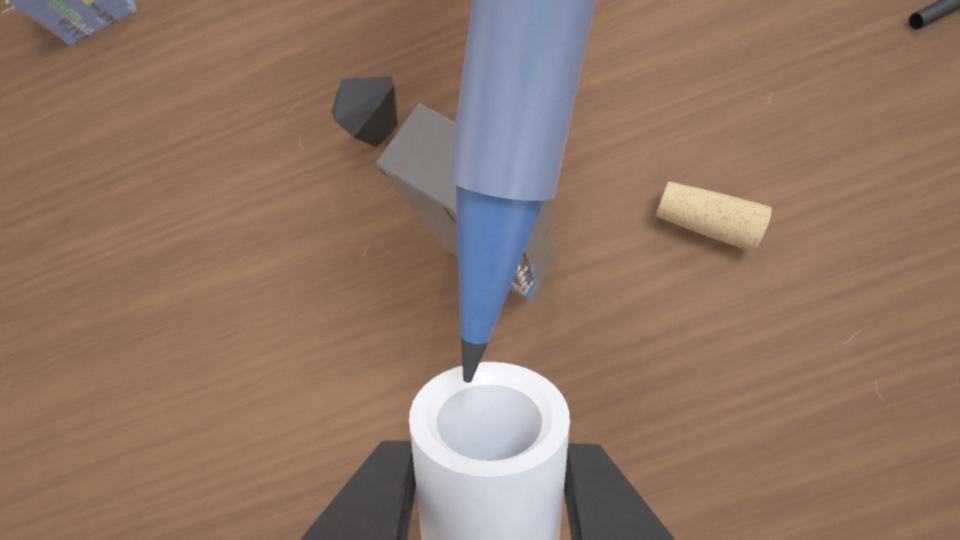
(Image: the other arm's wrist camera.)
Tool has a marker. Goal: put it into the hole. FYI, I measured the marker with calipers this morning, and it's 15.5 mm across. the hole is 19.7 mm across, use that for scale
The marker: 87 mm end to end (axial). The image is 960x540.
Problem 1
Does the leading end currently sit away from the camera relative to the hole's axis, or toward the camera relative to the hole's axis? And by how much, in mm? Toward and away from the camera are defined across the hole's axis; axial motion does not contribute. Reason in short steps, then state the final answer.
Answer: Leading end at (467, 380), hole at (489, 411)
Gap along the axis ≈ 12.1 mm
Pushed straight in, it lands at (469, 434)
Its miss has a component of 21.7 px toward the camera
Scale that way ≈ 4.03 px/mm
Offset = 21.7 / 4.03 = 5.4 mm
So: 5.4 mm toward

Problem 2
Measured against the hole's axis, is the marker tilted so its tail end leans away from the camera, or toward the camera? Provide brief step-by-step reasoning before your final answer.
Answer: If it were straight, the marker would be seen about 50° from end-on
It's seen about 58° from end-on
Its tail end leans 58 - 50 = 8° away from the camera, so its leading end points toward the camera
So: Away

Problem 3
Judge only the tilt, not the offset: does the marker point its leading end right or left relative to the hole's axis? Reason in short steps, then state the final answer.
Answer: Leading end at (467, 380)
50 mm back along its center line: (523, 58)
If it were straight, that would be at (456, 55)
The difference has a component of 68.8 px right
At about 7.91 px/mm, that's 68.8 / 7.91 = 8.7 mm
Its tail end leans asin(8.7 / 50) = 10° that way, so its leading end points left
So: Left
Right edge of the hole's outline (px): (542, 410)
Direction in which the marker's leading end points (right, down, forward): [-0.16, 0.92, 0.35]
